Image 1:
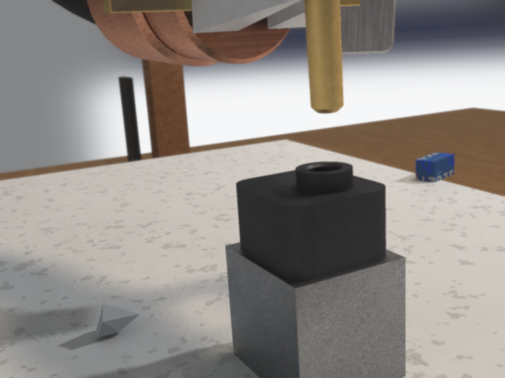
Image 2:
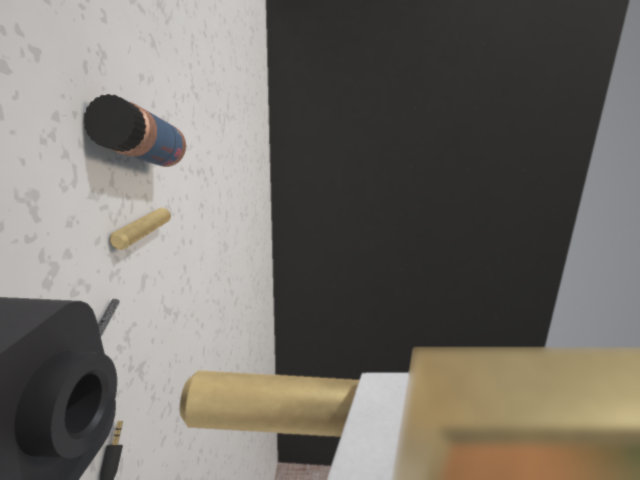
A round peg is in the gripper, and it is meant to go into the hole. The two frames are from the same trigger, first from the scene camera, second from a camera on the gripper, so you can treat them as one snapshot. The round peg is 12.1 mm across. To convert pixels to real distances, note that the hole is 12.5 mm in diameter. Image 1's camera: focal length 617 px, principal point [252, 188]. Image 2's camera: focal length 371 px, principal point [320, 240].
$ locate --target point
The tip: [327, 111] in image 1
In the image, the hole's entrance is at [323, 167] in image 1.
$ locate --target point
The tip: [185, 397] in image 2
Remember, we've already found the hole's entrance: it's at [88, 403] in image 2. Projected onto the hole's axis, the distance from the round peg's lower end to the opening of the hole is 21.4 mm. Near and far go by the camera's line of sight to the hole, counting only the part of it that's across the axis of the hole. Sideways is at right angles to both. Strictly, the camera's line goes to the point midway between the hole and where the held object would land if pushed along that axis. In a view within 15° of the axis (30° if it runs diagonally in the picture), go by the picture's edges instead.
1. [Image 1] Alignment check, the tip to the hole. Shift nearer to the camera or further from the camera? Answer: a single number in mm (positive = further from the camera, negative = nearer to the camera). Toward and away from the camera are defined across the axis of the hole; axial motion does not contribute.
+2
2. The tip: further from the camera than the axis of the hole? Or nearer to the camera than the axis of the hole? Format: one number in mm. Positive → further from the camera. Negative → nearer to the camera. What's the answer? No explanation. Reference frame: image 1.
-2
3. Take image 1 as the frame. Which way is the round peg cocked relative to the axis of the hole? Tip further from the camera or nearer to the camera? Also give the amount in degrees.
5° further
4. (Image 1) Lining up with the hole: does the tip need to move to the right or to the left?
Left
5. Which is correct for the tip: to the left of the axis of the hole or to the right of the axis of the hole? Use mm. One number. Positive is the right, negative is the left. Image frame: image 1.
+2
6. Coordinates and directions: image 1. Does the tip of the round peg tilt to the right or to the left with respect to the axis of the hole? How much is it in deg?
1° right
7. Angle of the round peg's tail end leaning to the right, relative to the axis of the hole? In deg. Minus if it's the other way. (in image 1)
-1
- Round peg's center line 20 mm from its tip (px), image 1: [324, 56]
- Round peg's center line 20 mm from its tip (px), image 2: [273, 402]
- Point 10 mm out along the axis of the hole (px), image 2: [131, 405]
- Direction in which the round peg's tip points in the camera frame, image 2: [-1.00, -0.07, -0.03]
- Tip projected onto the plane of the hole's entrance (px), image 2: [95, 392]
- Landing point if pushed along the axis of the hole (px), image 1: [329, 168]
